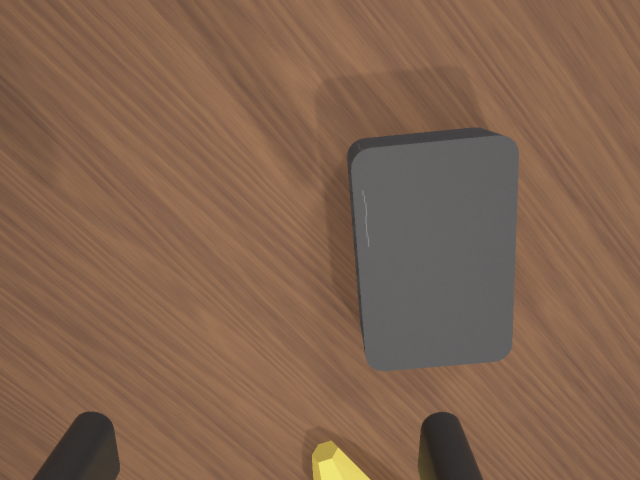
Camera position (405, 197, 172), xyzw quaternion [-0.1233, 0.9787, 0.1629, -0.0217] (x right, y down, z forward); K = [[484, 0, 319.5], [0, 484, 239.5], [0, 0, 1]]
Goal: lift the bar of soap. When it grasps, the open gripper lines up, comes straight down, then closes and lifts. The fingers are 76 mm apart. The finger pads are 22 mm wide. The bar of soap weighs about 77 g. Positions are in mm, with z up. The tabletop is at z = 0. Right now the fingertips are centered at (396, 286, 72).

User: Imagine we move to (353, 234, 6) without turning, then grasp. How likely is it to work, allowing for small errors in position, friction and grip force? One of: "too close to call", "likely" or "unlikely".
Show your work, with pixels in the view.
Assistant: Open fingertips: (328, 219) and (540, 220)
Their height above the table: 6 mm
Way in: clear.
The fingers overlap it by 17 mm from their tips.
Width at the pads: 52 mm
Once gripped, the pads press on it head-on.
Weight: about 77 g
Center of mass: (429, 250), 10 mm horizontally from the middle of where it's gripped
The pads can hold that.
Answer: likely

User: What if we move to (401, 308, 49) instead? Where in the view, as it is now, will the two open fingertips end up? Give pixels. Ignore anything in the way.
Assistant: (121, 442) and (364, 442)

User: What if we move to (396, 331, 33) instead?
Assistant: (147, 461) and (358, 461)
